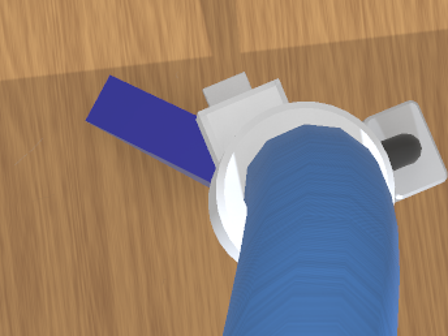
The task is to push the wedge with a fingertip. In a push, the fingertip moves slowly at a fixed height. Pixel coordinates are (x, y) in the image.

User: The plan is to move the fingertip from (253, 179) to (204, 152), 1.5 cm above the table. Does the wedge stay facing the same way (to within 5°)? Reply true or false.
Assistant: true
